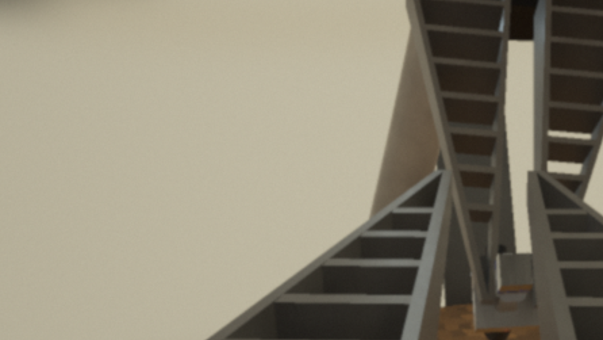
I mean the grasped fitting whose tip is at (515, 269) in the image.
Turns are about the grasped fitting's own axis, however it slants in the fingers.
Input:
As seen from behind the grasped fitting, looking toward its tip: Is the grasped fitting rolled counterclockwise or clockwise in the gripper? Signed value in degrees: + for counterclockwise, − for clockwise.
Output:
-7
